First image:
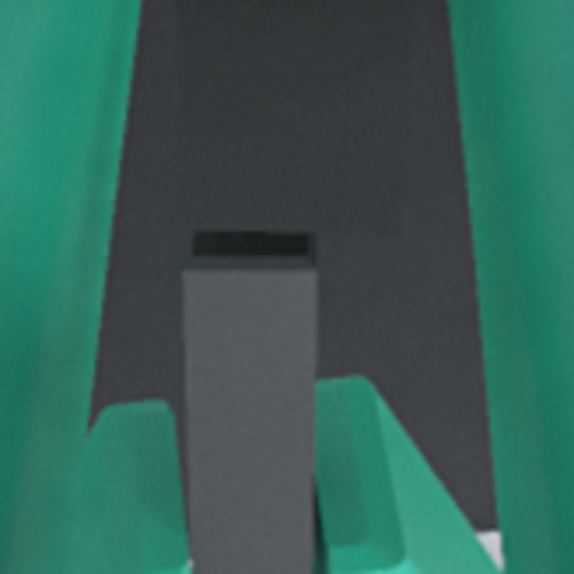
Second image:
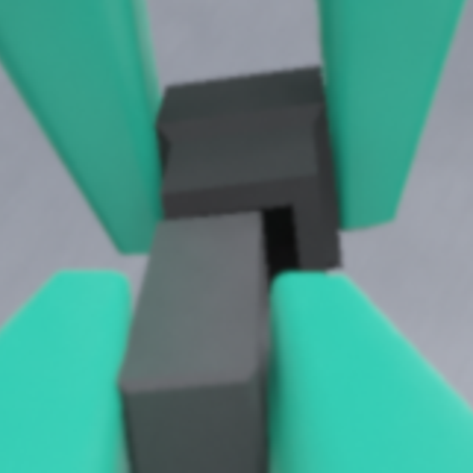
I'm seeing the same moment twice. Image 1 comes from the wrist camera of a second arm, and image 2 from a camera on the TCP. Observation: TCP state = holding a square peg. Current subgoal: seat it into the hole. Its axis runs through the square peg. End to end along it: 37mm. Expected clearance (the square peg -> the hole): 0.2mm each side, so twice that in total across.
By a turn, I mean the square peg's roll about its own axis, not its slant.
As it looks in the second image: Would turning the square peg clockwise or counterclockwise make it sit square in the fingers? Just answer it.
clockwise
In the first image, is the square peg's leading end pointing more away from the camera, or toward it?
toward
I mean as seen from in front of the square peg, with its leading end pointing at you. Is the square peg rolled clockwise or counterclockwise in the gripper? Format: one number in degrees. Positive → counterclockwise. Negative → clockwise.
-7
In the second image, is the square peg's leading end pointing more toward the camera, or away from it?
away
